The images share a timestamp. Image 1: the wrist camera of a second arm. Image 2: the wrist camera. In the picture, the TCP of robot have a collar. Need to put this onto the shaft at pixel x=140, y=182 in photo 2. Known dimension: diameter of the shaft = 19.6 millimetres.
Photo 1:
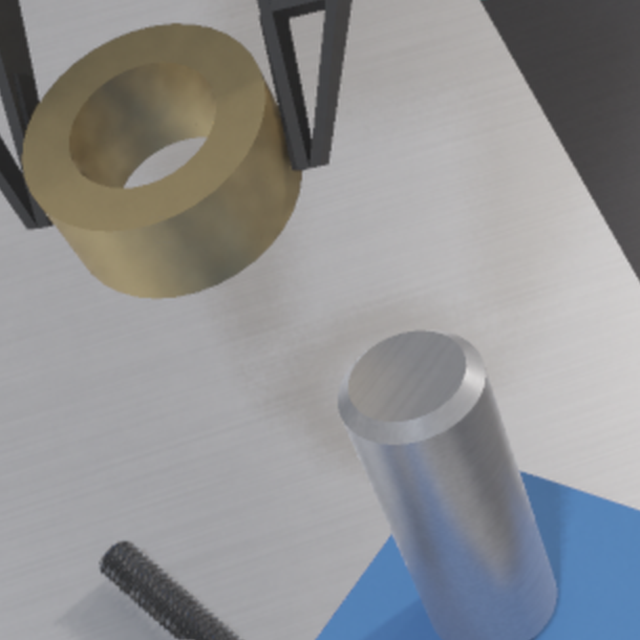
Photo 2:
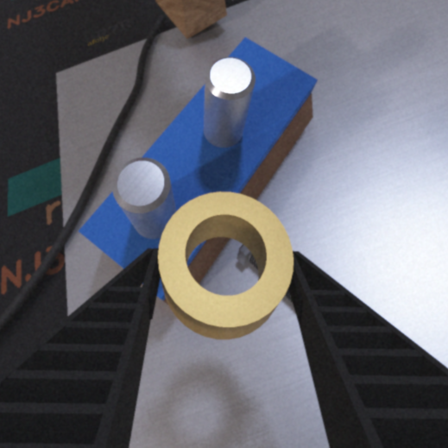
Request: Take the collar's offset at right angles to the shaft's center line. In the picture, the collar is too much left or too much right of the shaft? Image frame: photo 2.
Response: Too much right

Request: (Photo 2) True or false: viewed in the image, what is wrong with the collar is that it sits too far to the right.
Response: True

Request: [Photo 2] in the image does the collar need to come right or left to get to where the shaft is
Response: left

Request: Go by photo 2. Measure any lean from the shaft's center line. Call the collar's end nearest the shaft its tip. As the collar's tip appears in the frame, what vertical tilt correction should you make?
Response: Tip tilted up

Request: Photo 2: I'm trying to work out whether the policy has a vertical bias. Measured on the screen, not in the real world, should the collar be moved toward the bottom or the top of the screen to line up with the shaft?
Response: Top

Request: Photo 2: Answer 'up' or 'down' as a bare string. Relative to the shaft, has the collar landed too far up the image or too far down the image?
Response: down

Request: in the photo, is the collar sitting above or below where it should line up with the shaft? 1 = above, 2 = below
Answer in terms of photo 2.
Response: 2
